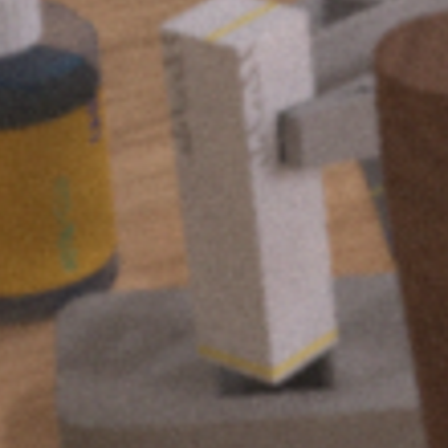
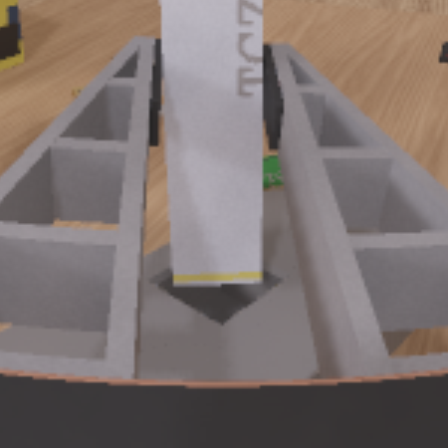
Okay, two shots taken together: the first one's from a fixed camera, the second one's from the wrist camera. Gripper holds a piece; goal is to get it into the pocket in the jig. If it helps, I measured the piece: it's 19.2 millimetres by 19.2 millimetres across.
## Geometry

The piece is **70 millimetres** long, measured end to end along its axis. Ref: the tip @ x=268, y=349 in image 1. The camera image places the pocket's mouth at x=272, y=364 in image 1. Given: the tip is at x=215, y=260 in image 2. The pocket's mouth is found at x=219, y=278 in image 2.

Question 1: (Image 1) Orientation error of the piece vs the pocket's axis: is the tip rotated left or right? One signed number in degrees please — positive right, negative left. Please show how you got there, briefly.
Tip at x=268, y=349
50 mm back along its center line: x=243, y=116
If it were straight, that would be at x=252, y=115
The difference has a component of 9.1 px left
At about 5.37 px/mm, that's 9.1 / 5.37 = 1.7 mm
Its tail end leans asin(1.7 / 50) = 2° that way, so its tip points right
Answer: 2

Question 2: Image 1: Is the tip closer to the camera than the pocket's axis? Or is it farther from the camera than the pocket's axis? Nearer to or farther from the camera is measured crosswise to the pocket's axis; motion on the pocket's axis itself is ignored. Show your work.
Image 1: tip at x=268, y=349, pocket at x=272, y=364
Image 2: tip at x=215, y=260, pocket at x=219, y=278
Let g be the gap along the axis, d the offset away from image 1's camera, and s the offset to the right in image 1
s ≈ -0.7 mm
In image 1 it looks 2.9 mm out along the axis: 0.87 g + 0.49 d = 2.9
In image 2 it looks 4.4 mm out along the axis: 0.79 g - 0.45 d - 0.42 s = 4.4
Solving: g = 4.3 mm, d = -1.6 mm
Answer: closer
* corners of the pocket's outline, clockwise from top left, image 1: x=217, y=342, x=322, y=335, x=329, y=387, x=221, y=394
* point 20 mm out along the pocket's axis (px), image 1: x=266, y=274
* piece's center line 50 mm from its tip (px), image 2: x=211, y=57
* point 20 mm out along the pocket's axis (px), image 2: x=215, y=207
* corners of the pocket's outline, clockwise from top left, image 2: x=155, y=280, x=218, y=242, x=283, y=275, x=220, y=319
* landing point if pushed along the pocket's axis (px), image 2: x=216, y=274
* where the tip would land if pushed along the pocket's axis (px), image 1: x=269, y=369

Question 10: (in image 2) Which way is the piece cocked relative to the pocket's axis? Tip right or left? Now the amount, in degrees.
left, 1°
